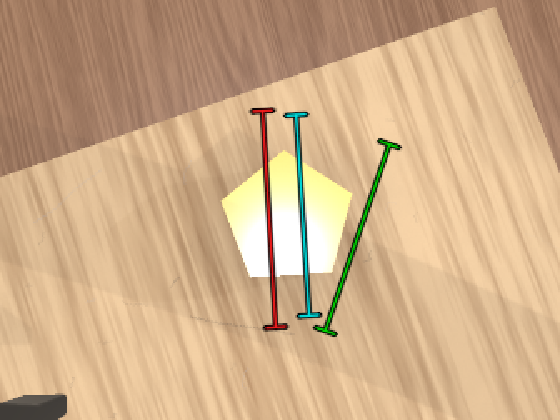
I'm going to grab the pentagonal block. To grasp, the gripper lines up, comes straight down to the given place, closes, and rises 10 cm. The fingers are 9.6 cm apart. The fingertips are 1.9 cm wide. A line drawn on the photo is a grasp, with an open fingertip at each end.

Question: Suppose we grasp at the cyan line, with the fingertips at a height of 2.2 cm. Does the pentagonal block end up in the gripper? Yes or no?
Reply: Yes
